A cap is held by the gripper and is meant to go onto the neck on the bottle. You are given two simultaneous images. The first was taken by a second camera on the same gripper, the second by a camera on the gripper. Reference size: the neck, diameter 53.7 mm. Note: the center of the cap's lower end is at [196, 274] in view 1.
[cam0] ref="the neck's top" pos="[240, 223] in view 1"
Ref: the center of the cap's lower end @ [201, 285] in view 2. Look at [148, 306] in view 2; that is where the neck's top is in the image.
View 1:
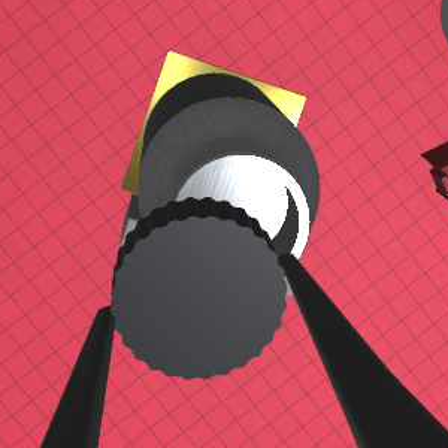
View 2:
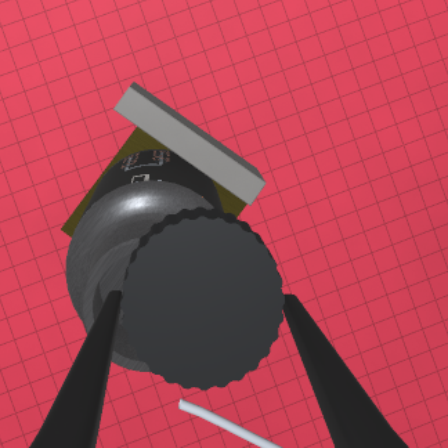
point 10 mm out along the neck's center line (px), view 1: [245, 238]
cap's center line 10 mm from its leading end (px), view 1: [199, 295]
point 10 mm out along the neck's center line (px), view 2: [146, 322]
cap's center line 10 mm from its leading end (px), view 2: [203, 299]
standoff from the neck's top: 4.6 mm
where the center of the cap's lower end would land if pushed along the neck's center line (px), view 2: [200, 279]
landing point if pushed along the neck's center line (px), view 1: [195, 267]

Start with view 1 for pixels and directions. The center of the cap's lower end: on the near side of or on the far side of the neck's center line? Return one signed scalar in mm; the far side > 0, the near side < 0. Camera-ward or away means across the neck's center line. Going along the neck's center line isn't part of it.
12.2

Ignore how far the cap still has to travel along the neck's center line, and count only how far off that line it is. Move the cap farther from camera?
No

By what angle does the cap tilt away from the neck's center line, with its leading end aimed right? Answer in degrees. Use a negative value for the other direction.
-0.1

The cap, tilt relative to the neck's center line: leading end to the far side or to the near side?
near side

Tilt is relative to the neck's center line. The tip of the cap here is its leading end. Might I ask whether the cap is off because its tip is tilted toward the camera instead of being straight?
Yes
